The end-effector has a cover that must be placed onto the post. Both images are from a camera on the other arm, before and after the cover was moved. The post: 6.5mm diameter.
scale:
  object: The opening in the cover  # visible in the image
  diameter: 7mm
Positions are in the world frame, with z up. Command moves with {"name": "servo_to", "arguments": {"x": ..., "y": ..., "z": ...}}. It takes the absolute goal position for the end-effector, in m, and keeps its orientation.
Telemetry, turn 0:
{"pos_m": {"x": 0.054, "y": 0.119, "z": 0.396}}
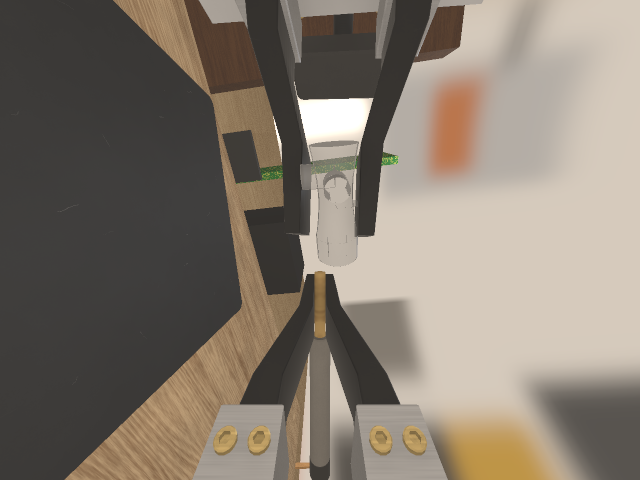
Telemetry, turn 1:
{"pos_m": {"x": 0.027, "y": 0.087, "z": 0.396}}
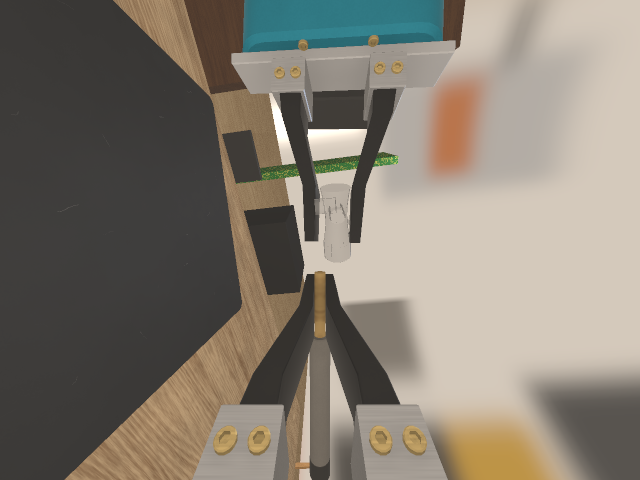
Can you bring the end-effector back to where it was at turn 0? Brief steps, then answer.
Now at {"x": 0.027, "y": 0.087, "z": 0.396}
Move by {"x": 0.027, "y": 0.032, "z": 0.000}
x: 0.027 + 0.027 = 0.054
y: 0.087 + 0.032 = 0.119
z: 0.396 + 0.000 = 0.396
Answer: {"name": "servo_to", "arguments": {"x": 0.054, "y": 0.119, "z": 0.396}}

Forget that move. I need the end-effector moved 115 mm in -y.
{"name": "servo_to", "arguments": {"x": 0.027, "y": -0.028, "z": 0.396}}
